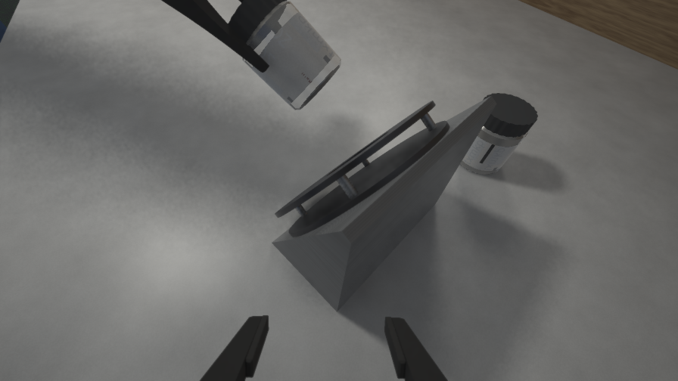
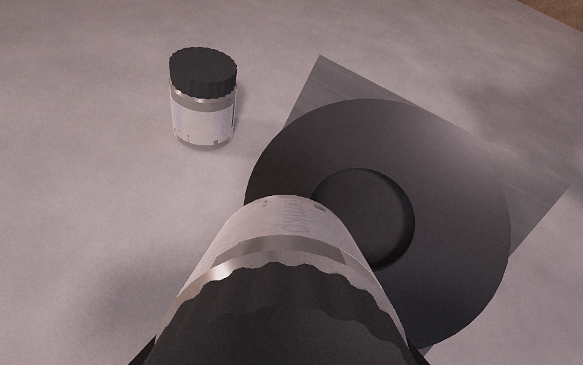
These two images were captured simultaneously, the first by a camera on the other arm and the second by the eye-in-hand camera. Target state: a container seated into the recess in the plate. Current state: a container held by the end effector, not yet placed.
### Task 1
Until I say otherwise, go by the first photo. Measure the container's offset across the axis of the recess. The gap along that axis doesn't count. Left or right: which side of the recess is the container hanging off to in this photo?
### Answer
right

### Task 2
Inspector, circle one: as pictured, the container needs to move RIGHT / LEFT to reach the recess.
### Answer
Left

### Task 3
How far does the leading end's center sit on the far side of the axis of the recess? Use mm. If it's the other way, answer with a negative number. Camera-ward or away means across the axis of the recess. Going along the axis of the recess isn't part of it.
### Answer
14.4

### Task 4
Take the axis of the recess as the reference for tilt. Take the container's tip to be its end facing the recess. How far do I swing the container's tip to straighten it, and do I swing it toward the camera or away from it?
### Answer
18°, toward the camera

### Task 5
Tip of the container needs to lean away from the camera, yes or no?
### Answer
No

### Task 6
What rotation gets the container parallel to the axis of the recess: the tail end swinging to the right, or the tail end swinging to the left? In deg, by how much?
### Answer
Right, 9 degrees

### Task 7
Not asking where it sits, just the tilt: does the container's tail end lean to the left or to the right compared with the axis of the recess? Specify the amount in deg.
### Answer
Left, 9 degrees
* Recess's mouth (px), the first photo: (356, 154)
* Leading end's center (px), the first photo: (319, 87)
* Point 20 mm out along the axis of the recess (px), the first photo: (337, 128)
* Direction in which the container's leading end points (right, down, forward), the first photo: [0.70, 0.62, 0.36]
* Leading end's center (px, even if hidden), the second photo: (284, 262)
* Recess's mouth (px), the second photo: (357, 221)
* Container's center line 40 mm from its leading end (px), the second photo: (282, 356)
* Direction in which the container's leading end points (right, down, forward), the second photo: [-0.02, -0.17, 0.99]
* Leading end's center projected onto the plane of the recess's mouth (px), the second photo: (323, 220)
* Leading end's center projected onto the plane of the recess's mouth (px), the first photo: (362, 149)
